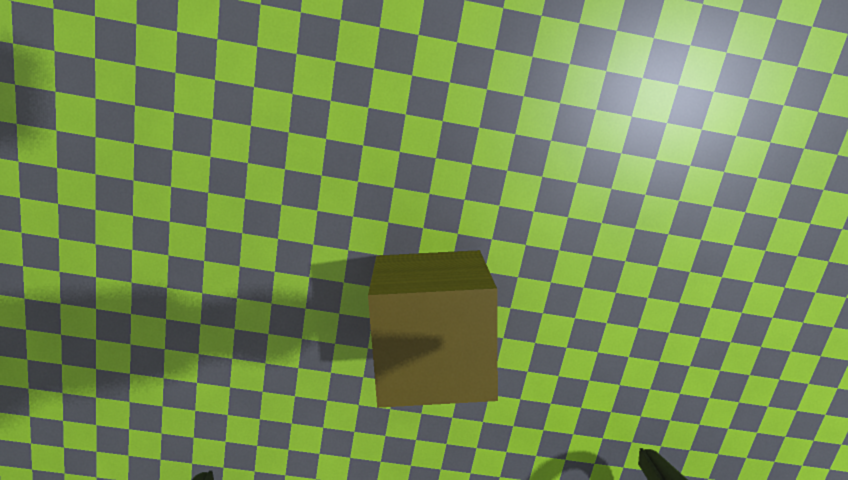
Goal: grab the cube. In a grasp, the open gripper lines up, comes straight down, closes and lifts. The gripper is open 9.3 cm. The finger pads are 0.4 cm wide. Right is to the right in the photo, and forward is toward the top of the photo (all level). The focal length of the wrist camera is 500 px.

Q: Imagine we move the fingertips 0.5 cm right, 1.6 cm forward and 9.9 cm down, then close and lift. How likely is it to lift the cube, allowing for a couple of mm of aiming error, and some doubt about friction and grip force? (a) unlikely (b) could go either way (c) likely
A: b

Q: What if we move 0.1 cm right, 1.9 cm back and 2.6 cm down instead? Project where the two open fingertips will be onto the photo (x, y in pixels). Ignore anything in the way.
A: (259, 467) and (591, 449)

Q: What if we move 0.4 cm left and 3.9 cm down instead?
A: (251, 381) and (569, 365)

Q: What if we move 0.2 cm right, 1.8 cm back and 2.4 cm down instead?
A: (263, 468) and (601, 450)

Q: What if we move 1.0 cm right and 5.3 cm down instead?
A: (308, 356) and (597, 341)

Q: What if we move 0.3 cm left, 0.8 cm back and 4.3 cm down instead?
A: (261, 396) and (565, 381)
